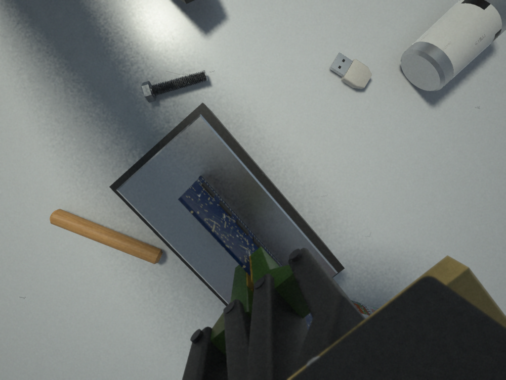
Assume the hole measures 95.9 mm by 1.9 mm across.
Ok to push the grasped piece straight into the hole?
Yes. It's lined up and straight, so guide it straight in.
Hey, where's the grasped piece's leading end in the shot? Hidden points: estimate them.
[253, 235]
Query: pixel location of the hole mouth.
[253, 235]
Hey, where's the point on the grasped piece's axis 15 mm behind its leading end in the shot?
[254, 244]
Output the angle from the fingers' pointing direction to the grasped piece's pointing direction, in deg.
0
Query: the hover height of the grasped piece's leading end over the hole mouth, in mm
0
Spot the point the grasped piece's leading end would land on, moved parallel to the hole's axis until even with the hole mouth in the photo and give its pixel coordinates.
[253, 235]
